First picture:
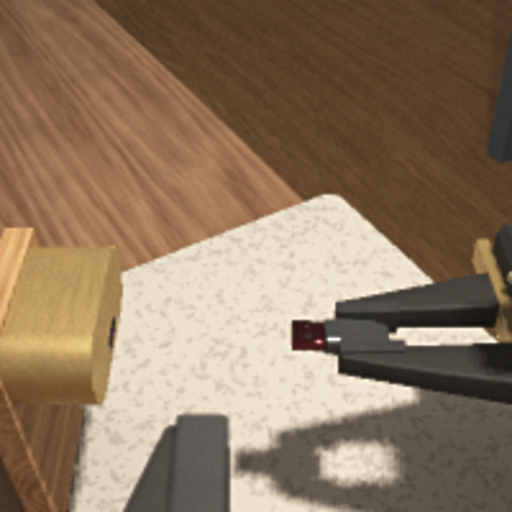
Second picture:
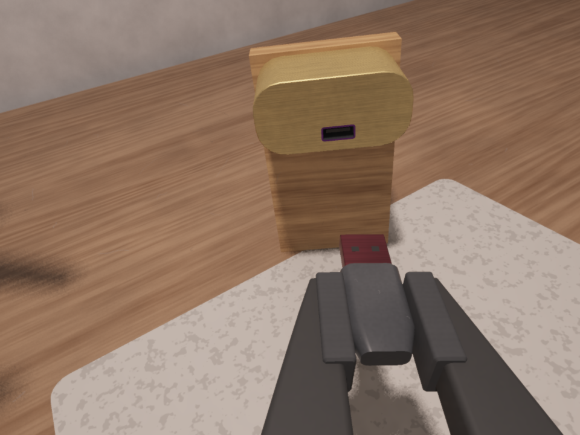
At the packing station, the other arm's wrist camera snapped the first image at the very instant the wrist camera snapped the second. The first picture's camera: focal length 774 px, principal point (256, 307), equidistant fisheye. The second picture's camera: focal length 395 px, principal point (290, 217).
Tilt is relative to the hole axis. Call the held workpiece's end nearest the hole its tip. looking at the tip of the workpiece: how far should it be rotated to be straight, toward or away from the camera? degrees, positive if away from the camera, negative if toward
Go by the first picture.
+2°
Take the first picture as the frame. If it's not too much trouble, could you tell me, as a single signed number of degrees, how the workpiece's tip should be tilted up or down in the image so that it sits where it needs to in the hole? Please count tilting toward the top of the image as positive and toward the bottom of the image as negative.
-2°
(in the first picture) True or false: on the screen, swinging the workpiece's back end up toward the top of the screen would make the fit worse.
False
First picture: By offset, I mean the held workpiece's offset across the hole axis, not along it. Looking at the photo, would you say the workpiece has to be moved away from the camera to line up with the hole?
Yes
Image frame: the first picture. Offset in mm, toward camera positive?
0.9 mm
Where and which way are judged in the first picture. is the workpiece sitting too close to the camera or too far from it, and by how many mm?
too close to the camera, 0.9 mm
